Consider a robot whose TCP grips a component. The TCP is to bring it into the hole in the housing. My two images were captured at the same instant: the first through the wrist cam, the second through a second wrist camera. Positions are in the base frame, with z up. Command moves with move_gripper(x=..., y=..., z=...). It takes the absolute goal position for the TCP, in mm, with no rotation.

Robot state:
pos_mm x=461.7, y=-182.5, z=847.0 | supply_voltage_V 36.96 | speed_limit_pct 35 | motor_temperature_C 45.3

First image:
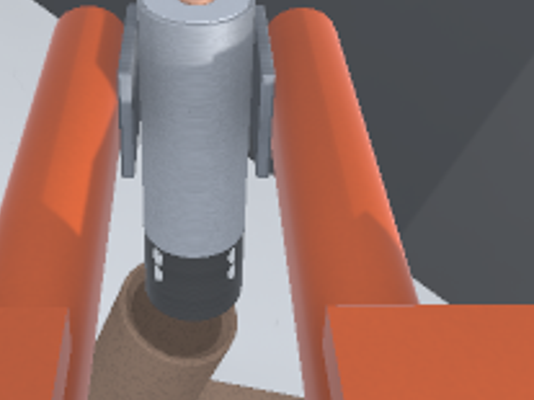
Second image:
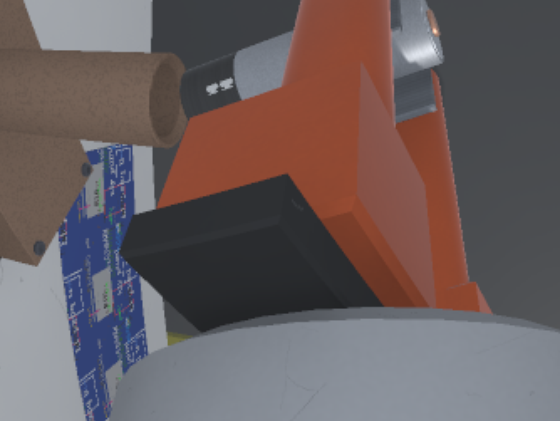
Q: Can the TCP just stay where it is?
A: move_gripper(x=461.7, y=-182.5, z=847.0)

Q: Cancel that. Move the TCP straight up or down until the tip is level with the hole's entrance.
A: move_gripper(x=461.7, y=-182.5, z=836.9)
